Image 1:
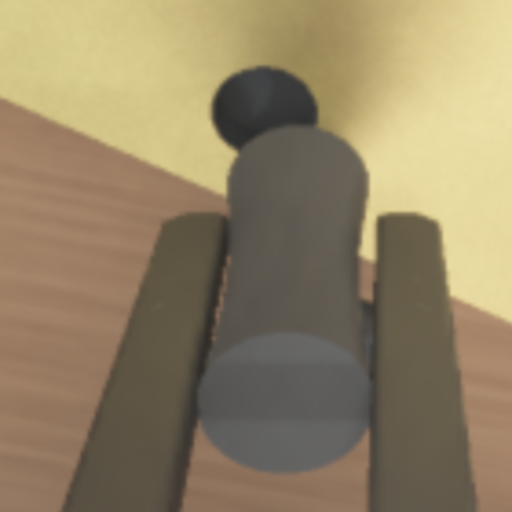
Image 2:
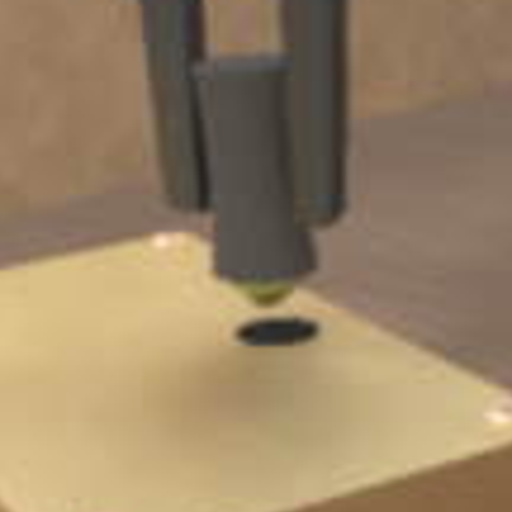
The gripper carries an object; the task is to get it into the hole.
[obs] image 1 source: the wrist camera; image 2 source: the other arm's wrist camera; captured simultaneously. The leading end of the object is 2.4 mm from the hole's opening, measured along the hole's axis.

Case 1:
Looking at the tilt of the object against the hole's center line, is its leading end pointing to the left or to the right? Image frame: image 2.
right
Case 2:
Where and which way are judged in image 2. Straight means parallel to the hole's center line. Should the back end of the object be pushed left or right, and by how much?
Right, 2°
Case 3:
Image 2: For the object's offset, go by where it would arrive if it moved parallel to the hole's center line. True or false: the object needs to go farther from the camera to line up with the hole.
False
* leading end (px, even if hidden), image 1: (300, 157)
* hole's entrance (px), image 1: (264, 113)
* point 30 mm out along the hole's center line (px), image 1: (232, 298)
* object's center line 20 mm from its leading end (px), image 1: (293, 280)
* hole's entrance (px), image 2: (277, 331)
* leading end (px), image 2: (268, 302)
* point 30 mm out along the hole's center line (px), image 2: (266, 127)
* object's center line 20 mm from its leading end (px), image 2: (256, 170)
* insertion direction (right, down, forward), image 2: [0.06, 0.92, 0.38]
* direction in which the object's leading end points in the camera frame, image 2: [0.09, 0.93, 0.36]
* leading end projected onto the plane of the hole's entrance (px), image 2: (268, 318)
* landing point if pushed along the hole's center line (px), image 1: (301, 144)
